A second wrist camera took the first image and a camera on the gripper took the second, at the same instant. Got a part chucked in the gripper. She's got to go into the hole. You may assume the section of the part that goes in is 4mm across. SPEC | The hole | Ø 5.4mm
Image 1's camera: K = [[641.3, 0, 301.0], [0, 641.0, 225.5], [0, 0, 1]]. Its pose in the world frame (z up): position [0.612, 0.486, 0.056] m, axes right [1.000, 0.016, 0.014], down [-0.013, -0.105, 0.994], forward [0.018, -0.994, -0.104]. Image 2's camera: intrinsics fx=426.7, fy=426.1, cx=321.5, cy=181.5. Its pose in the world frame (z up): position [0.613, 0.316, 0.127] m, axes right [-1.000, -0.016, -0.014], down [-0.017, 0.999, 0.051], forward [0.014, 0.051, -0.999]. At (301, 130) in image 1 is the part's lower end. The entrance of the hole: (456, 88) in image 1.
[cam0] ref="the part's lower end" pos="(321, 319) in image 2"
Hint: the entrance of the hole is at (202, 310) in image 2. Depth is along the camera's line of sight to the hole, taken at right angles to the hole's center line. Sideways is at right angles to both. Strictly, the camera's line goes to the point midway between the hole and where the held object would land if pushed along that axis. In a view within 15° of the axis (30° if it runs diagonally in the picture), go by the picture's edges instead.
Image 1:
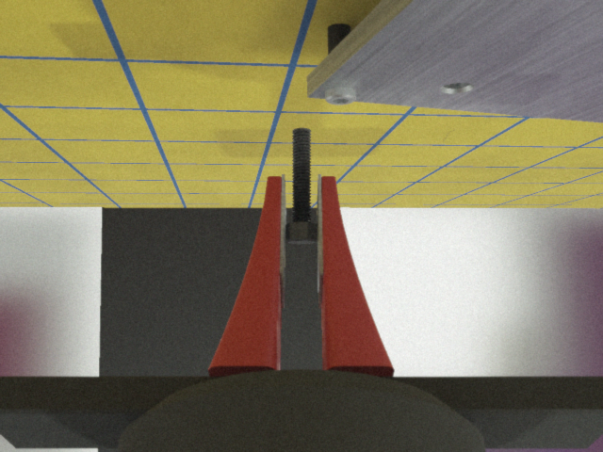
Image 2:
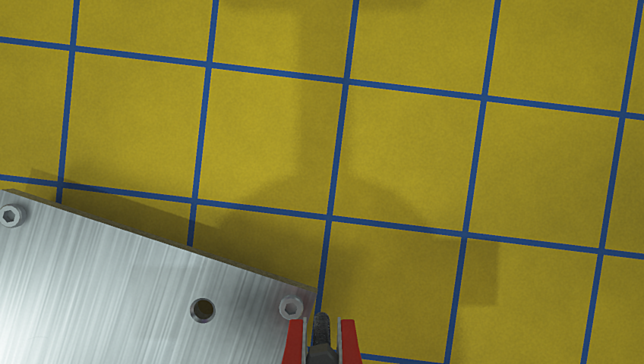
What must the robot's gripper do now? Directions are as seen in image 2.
Shift the part 29 mm to the left and 14 mm further from the camera. Then slide it straight in.
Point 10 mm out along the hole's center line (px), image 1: (458, 135)
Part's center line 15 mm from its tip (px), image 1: (301, 201)
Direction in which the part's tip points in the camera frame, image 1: [0.00, -0.99, 0.14]
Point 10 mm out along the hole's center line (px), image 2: (190, 324)
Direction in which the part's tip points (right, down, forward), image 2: [0.00, -0.09, 1.00]
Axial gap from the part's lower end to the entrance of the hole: 8 mm
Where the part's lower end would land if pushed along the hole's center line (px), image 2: (322, 307)
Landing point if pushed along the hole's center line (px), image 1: (301, 91)
